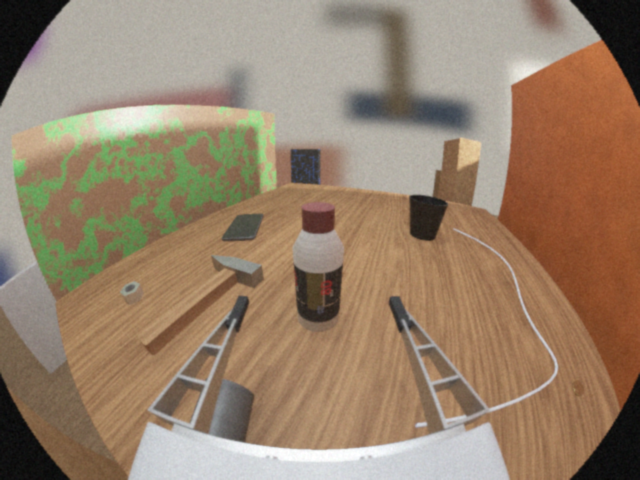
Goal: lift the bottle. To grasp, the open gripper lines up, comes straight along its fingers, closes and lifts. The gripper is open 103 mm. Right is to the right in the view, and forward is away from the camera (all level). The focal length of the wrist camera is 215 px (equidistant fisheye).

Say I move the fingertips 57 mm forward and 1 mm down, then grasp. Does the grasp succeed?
Yes.

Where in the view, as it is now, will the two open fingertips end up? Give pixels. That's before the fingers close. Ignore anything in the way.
[265, 261] and [372, 261]

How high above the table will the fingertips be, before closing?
71 mm
